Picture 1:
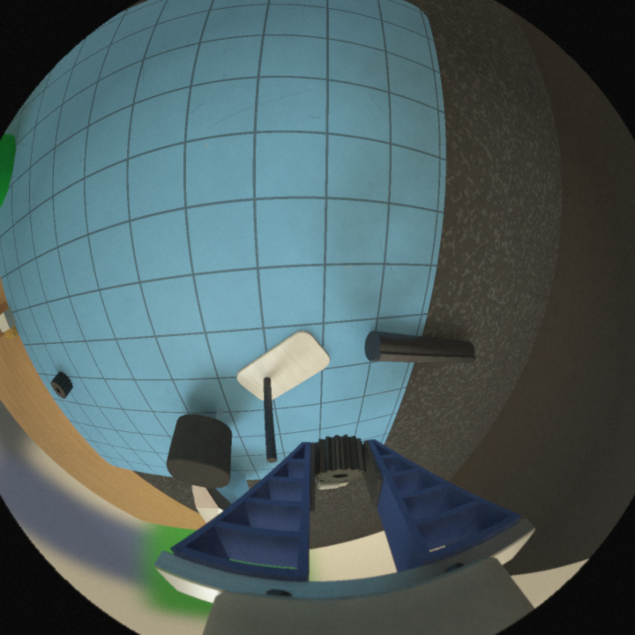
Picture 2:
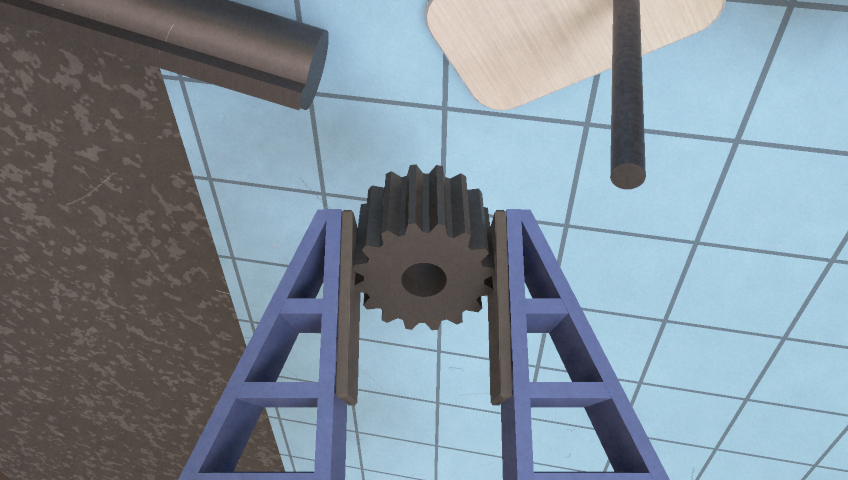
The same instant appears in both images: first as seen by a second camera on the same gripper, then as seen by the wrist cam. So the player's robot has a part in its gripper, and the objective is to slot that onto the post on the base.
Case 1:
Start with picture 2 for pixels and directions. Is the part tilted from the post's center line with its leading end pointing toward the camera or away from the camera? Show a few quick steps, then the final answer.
If it were straight, the part would be seen about 46° from end-on
It's seen about 37° from end-on
Its tail end leans 46 - 37 = 9° toward the camera, so its leading end points away from the camera
Answer: away
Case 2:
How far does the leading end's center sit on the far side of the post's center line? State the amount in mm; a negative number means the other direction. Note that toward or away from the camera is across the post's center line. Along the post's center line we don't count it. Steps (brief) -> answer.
Picture 2: leading end at (424, 218), post at (627, 176)
Picture 1: leading end at (338, 444), post at (272, 460)
Let g be the gap along the axis, d the offset away from picture 2's camera, and s the offset to the right in picture 2
s ≈ -29.9 mm
In picture 2 it looks 5.7 mm out along the axis: 0.65 g + 0.74 d + 0.16 s = 5.7
In picture 1 it looks -4.5 mm out along the axis: 0.89 g - 0.46 d + 0.04 s = -4.5
Solving: g = 2.5 mm, d = 12.0 mm
Answer: 12.0
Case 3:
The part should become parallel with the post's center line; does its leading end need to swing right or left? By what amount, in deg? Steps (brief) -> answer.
Leading end at (424, 218)
10 mm back along its center line: (424, 258)
If it were straight, that would be at (411, 264)
The difference has a component of 12.1 px right
At about 6.55 px/mm, that's 12.1 / 6.55 = 1.8 mm
Its tail end leans asin(1.8 / 10) = 10° that way, so its leading end points left
Answer: right, 10 degrees
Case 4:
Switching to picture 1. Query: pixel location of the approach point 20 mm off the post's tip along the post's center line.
(276, 499)
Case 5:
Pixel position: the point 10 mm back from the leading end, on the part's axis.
(339, 465)
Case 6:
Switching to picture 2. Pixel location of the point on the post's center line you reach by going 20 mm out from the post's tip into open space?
(628, 278)
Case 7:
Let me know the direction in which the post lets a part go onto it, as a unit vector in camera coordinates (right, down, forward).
[0.19, -0.71, 0.68]
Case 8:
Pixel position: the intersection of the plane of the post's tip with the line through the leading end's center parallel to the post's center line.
(426, 207)
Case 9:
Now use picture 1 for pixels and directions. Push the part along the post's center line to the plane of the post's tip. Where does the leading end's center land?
(336, 439)
